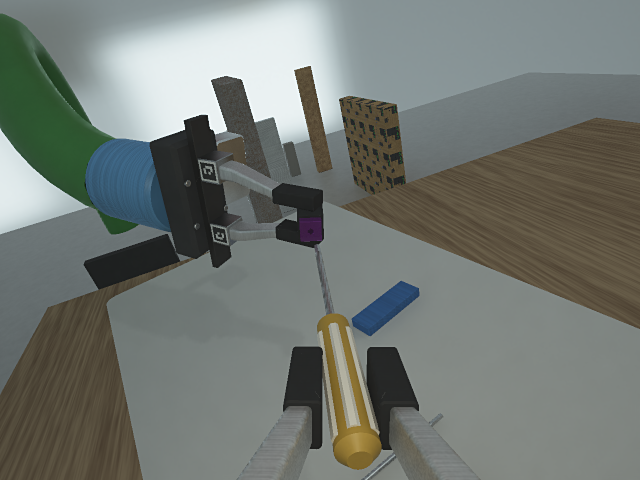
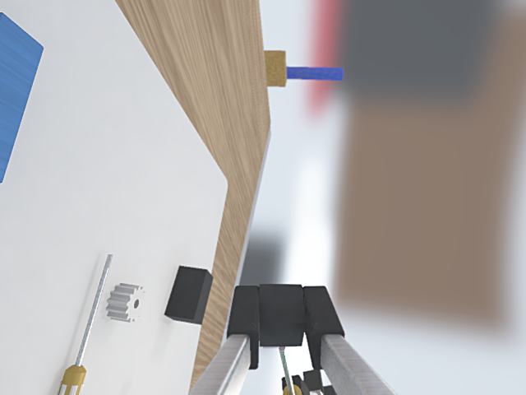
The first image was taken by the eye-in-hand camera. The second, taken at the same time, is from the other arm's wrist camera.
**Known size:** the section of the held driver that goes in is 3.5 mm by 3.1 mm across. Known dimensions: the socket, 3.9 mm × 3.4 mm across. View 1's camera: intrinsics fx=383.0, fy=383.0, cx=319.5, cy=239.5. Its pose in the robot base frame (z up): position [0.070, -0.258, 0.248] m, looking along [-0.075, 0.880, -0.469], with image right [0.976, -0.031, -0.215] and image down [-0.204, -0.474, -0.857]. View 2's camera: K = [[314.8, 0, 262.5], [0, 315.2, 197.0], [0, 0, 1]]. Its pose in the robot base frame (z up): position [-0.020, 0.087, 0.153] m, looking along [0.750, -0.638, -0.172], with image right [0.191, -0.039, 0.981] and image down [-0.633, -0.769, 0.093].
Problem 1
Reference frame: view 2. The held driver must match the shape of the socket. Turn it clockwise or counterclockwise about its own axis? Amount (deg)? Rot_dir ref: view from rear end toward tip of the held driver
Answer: Can't tell exactly from this view: somewhere between 20° clockwise and 10° counterclockwise. A closer look or another angle would help.

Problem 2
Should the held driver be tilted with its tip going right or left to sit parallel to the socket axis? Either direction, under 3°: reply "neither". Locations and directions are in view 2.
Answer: Right

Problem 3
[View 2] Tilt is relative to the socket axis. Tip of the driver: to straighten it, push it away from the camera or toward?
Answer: Away

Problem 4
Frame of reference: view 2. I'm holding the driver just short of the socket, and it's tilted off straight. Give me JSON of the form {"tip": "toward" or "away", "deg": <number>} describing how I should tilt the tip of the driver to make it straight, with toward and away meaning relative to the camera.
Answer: {"tip": "away", "deg": 4}

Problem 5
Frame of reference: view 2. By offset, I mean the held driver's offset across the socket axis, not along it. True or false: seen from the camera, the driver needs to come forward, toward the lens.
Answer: True

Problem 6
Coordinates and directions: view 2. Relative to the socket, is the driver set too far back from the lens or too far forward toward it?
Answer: Too far back from the lens, 3.4 mm.
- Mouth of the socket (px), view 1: (310, 231)
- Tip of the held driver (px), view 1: (316, 246)
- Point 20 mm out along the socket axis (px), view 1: (311, 248)
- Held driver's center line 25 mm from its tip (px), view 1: (320, 266)
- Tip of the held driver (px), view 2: (282, 348)
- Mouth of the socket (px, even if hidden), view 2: (279, 332)
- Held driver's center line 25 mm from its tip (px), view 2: (286, 366)
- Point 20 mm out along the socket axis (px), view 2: (278, 353)
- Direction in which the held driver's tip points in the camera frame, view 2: [-0.13, -0.72, -0.68]
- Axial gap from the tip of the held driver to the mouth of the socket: 21.3 mm
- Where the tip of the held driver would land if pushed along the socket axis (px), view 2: (283, 325)
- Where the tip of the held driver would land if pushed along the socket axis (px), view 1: (315, 228)
